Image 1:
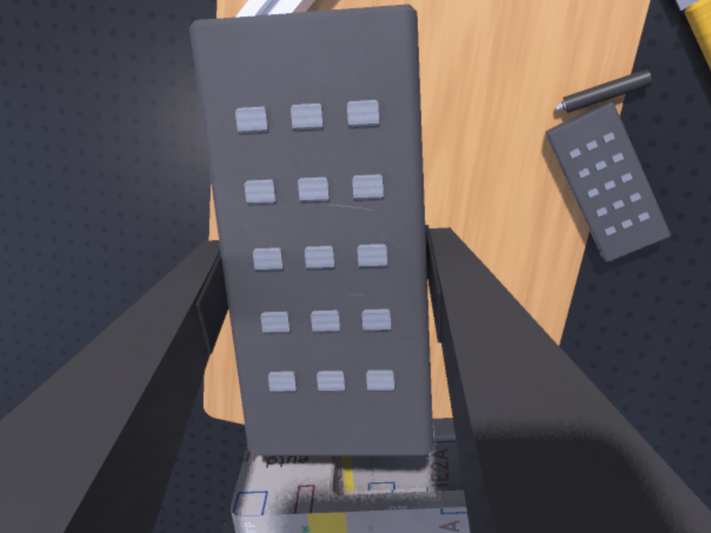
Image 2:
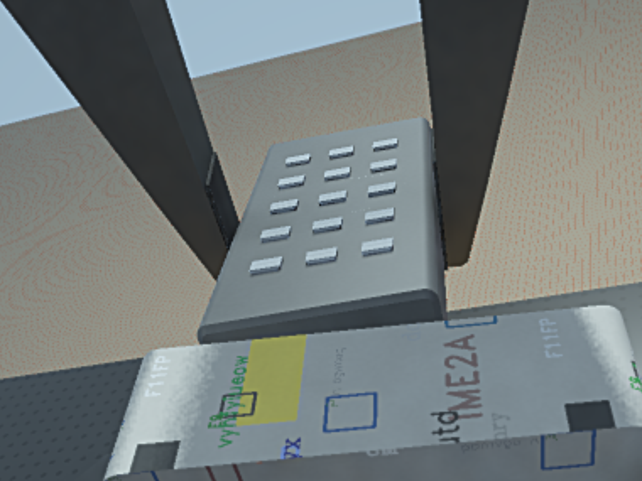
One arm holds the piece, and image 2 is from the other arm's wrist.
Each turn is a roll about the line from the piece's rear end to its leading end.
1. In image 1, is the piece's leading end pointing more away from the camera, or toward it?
Away
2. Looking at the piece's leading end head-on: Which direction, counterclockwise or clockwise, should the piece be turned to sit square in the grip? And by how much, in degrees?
Clockwise, 4°
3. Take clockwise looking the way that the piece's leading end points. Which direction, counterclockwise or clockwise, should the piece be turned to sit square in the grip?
Counterclockwise
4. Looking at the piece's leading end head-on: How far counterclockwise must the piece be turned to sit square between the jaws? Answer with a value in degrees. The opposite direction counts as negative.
-4
